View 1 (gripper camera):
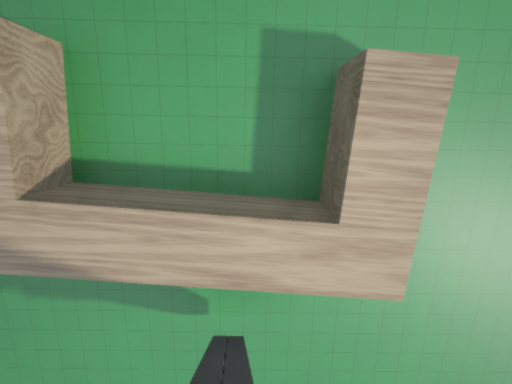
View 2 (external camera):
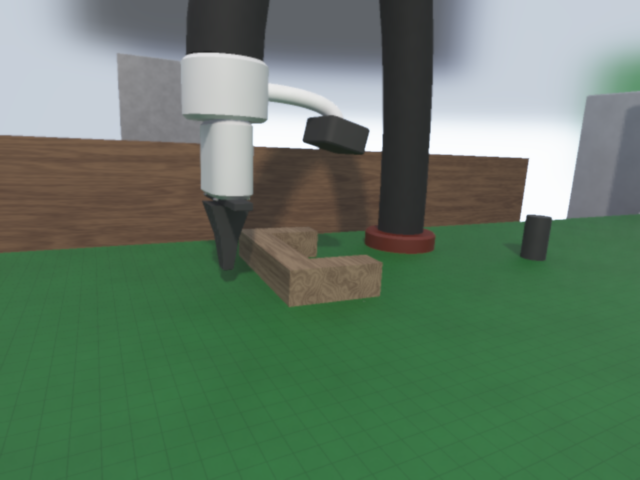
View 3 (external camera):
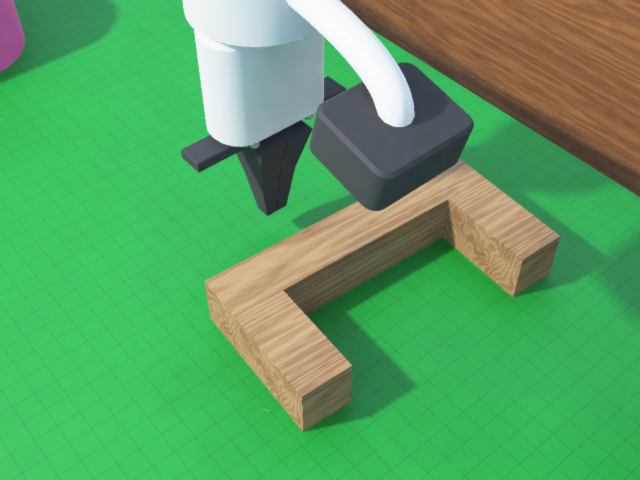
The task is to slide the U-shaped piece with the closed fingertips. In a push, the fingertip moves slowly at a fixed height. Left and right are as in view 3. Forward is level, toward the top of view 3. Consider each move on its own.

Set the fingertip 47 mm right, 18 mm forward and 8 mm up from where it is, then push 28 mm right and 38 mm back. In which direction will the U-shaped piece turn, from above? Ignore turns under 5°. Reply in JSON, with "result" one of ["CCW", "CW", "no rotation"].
{"result": "CW"}

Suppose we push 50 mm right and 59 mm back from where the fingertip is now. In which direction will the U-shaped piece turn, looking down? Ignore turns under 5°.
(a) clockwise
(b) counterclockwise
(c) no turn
b

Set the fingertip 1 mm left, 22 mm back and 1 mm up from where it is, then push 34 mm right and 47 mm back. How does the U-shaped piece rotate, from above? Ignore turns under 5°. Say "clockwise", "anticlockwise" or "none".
anticlockwise

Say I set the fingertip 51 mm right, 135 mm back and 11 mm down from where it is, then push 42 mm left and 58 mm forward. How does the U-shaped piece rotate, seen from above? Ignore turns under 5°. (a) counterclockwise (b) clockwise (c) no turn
b

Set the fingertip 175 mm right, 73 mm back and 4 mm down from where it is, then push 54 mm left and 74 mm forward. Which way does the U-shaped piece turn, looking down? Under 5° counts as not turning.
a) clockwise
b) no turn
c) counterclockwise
c

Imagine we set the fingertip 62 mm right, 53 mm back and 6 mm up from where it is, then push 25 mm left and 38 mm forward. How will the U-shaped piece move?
It slides along with almost no turn.

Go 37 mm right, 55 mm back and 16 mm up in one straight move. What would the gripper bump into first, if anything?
The U-shaped piece

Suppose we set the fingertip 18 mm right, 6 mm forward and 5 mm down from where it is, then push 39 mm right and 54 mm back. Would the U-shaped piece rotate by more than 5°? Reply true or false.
false

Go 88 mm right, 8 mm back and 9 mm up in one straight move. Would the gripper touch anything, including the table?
Yes

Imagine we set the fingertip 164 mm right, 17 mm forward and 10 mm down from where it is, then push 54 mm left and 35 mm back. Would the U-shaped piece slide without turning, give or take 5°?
Yes
